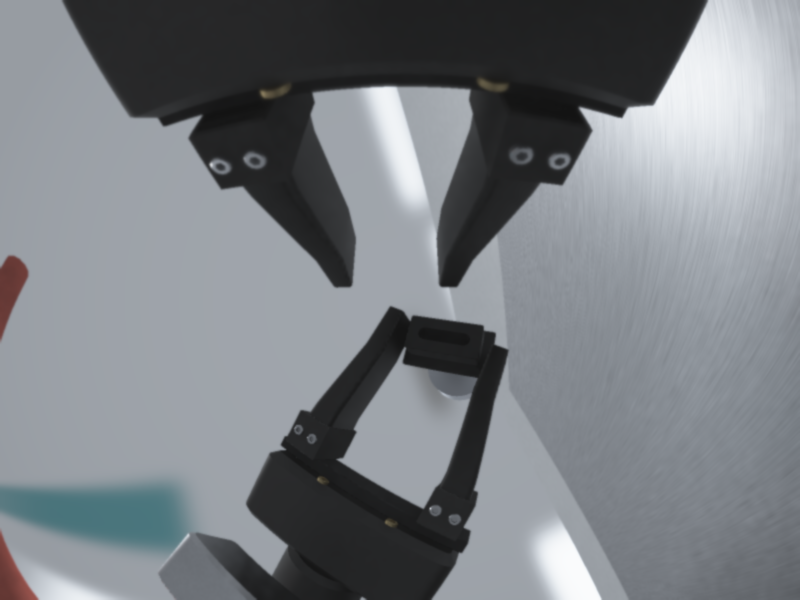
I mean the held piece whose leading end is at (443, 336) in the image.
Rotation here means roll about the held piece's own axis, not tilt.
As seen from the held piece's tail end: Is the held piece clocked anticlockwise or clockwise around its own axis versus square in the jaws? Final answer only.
clockwise

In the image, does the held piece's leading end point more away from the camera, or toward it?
toward

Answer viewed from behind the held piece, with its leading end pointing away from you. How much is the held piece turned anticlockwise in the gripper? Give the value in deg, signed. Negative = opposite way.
-12

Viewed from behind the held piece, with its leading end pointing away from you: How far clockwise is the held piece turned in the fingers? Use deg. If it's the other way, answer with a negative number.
12
